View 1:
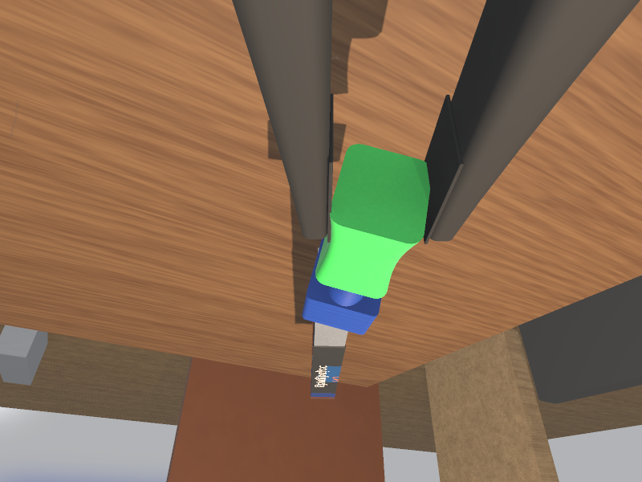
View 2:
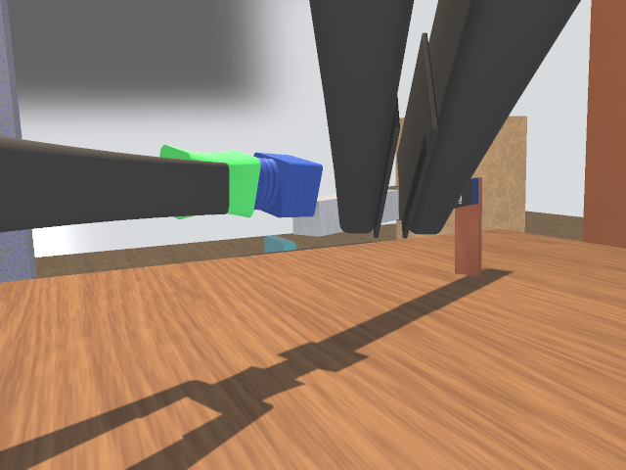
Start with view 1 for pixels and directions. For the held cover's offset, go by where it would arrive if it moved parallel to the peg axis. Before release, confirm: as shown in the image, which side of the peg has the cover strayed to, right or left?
Right

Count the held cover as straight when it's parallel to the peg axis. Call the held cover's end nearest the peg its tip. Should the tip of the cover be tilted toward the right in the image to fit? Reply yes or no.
yes

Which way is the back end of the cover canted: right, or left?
It's canted right.

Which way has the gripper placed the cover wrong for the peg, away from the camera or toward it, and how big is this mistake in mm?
Toward the camera, 14.3 mm.

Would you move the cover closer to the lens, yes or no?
No

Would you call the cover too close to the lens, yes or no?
Yes

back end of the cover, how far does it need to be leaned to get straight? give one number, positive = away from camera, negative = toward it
+4°

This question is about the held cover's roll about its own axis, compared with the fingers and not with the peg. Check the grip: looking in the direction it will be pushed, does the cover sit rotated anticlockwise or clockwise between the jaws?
It sits rotated clockwise between the jaws.

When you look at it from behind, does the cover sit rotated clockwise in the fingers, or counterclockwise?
clockwise

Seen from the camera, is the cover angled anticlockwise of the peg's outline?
No
